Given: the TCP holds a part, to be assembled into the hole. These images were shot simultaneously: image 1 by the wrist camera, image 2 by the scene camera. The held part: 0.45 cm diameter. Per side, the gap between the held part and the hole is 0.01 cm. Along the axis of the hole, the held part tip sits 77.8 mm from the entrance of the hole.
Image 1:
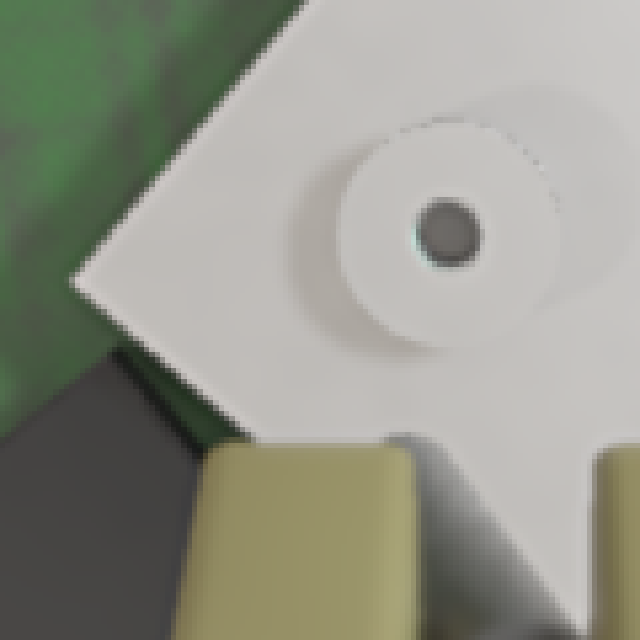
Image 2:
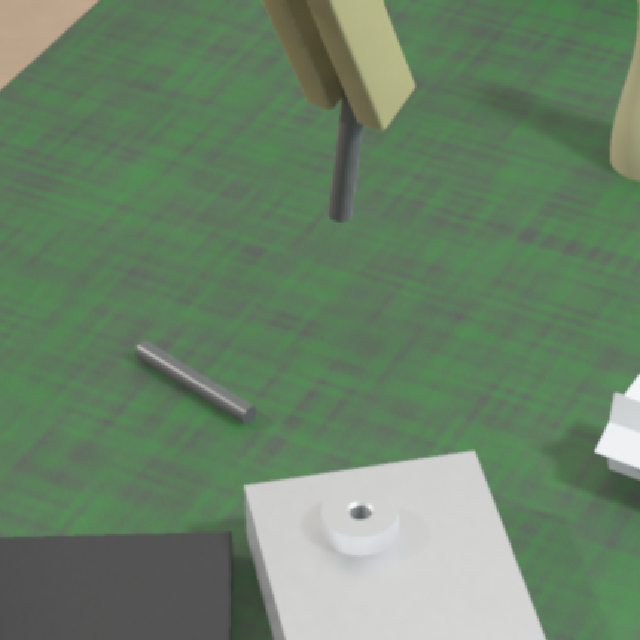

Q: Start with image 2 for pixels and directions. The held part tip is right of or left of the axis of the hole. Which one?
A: left
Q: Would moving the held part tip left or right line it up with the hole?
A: right
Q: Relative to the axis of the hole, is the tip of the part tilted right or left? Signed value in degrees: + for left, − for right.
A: 6.2
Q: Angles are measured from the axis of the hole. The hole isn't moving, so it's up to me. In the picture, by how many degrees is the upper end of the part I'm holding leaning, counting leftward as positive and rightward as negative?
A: -6.2°
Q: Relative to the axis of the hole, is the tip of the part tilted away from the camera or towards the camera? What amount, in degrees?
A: 4.4 degrees away
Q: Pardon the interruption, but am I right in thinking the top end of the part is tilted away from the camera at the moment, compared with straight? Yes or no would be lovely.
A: No
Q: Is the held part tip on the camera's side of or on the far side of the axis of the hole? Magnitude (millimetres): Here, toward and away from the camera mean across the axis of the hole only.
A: 4 mm to the camera's side
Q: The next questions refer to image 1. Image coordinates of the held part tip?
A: [406, 487]
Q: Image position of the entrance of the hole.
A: [449, 235]
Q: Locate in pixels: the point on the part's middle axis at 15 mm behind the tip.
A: [446, 557]
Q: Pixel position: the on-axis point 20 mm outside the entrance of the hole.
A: [442, 258]
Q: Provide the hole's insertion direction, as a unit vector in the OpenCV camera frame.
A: [0.00, -0.17, 0.98]
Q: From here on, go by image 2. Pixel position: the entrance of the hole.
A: [360, 510]
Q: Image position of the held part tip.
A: [340, 214]
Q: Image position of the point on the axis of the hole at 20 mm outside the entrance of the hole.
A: [359, 437]
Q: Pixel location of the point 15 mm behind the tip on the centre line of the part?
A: [347, 150]
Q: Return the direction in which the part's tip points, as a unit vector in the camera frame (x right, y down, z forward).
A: [-0.08, 0.67, 0.74]
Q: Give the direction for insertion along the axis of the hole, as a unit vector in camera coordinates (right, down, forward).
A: [0.02, 0.72, 0.69]
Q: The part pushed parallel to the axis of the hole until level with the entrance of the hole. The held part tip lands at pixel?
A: [345, 523]
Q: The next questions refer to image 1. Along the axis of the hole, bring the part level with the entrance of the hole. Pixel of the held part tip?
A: [447, 302]
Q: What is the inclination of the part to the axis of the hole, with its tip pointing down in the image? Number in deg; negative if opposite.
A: 0.3
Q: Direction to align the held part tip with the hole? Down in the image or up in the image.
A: up
